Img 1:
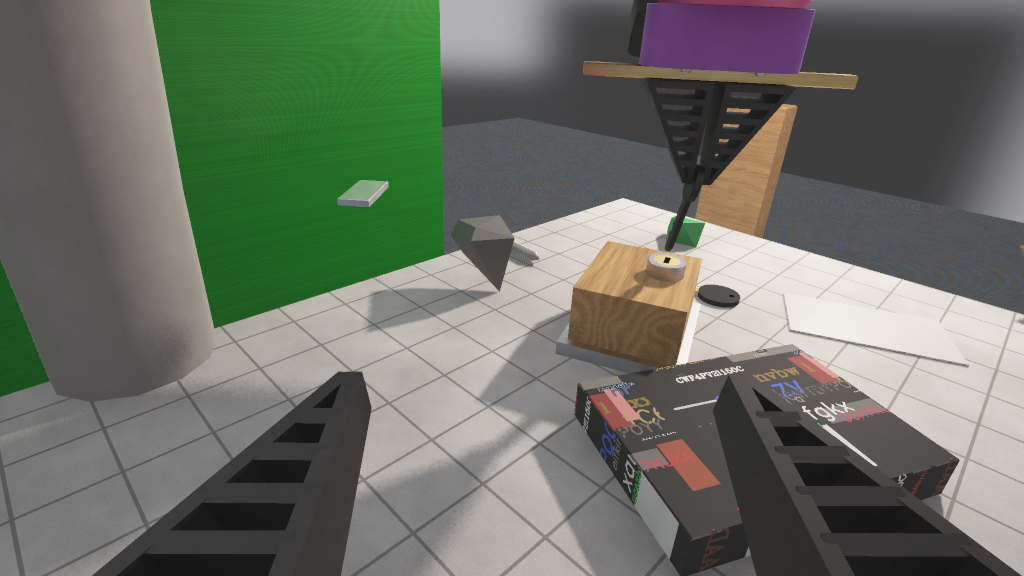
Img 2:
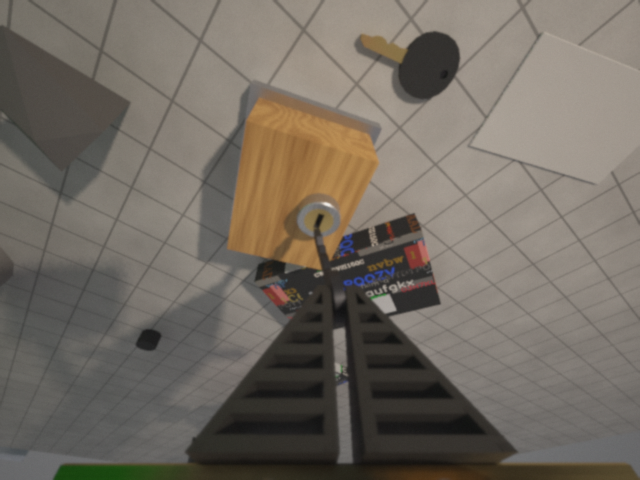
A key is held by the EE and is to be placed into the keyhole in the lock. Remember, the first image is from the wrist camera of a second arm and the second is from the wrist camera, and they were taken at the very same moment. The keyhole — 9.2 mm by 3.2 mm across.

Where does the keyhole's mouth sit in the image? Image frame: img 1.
(667, 260)
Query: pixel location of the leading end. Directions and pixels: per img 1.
(667, 250)
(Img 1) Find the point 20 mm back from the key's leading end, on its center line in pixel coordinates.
(679, 217)
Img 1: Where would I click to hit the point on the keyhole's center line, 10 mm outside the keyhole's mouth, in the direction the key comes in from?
(670, 244)
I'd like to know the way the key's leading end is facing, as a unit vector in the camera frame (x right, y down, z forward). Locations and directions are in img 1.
[-0.22, 0.86, 0.46]
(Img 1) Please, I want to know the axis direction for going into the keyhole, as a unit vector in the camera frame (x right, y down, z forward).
[-0.04, 0.89, 0.45]
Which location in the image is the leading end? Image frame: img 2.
(316, 230)
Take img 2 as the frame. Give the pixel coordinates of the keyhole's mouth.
(318, 221)
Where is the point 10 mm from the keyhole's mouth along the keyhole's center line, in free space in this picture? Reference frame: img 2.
(318, 234)
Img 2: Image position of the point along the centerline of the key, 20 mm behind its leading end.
(324, 259)
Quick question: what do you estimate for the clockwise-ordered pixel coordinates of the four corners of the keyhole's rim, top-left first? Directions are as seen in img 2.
(318, 213), (324, 214), (318, 228), (312, 227)
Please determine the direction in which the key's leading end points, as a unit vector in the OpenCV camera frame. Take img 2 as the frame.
[-0.18, -0.65, 0.73]
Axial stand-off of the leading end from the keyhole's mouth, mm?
6.5 mm
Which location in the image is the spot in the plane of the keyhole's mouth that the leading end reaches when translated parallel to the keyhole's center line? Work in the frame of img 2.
(316, 222)
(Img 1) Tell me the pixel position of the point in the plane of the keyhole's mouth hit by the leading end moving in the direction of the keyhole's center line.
(665, 260)
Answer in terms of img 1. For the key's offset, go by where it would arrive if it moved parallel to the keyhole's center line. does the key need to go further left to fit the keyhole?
no
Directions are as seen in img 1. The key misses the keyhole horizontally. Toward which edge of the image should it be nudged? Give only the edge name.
right
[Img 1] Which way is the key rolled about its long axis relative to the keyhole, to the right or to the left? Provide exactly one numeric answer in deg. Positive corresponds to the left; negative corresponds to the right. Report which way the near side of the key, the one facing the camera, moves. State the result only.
-17.2
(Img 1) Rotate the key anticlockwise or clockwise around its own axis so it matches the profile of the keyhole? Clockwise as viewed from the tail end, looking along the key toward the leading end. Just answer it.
clockwise
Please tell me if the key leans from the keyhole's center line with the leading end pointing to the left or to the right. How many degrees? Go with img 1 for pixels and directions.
10.1° left
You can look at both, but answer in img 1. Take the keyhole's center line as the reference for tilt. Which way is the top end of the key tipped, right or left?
It's tipped right.
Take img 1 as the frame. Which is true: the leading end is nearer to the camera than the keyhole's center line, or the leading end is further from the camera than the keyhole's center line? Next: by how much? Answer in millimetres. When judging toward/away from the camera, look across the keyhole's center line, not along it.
0.8 mm nearer
